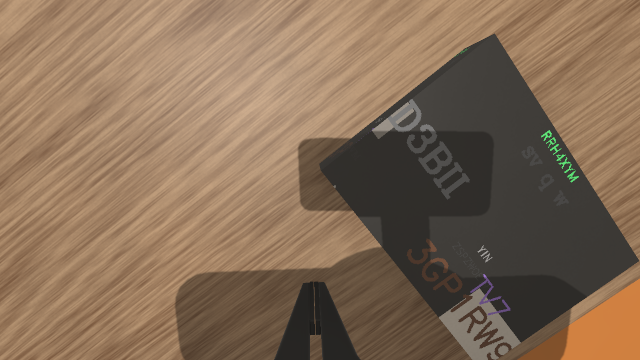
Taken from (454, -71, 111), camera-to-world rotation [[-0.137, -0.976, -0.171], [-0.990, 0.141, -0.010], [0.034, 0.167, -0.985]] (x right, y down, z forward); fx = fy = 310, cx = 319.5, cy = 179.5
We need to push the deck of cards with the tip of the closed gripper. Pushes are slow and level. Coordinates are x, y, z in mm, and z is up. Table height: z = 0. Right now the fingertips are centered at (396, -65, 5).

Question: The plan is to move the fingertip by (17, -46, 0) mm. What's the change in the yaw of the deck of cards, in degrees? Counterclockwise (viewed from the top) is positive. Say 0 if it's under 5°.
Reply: 0
